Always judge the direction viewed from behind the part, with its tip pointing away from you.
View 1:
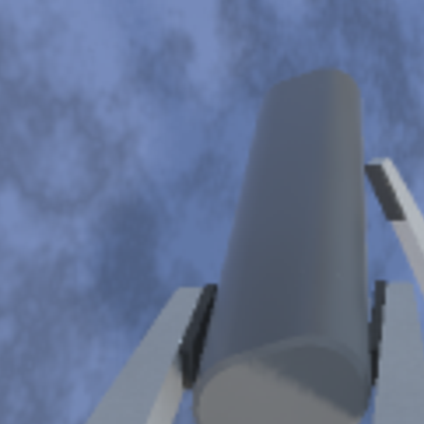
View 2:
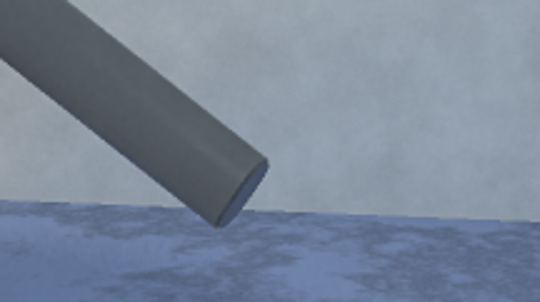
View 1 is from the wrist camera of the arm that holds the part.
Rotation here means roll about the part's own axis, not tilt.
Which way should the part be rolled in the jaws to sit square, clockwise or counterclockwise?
Clockwise
